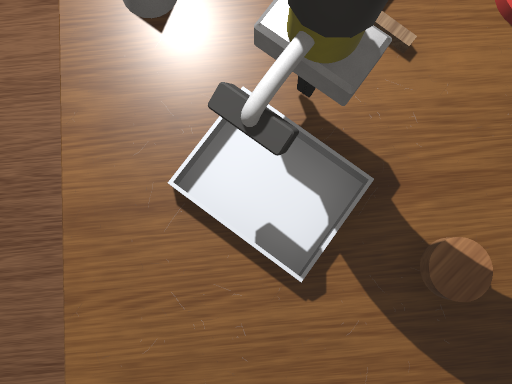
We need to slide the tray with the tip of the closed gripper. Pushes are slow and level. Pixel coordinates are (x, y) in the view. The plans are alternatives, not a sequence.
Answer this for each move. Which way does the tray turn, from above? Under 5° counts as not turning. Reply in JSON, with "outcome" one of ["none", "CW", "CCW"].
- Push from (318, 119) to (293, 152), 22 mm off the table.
{"outcome": "none"}
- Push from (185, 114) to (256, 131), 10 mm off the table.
{"outcome": "CW"}
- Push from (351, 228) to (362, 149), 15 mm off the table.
{"outcome": "CCW"}
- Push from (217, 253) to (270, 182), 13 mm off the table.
{"outcome": "none"}
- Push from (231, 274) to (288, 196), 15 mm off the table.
{"outcome": "CCW"}
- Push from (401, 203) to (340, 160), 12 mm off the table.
{"outcome": "CCW"}
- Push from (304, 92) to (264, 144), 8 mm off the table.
{"outcome": "CCW"}
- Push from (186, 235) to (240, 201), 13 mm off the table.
{"outcome": "none"}
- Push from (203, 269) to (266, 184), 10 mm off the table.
{"outcome": "none"}
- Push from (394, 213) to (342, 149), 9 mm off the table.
{"outcome": "CCW"}
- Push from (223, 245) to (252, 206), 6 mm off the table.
{"outcome": "none"}
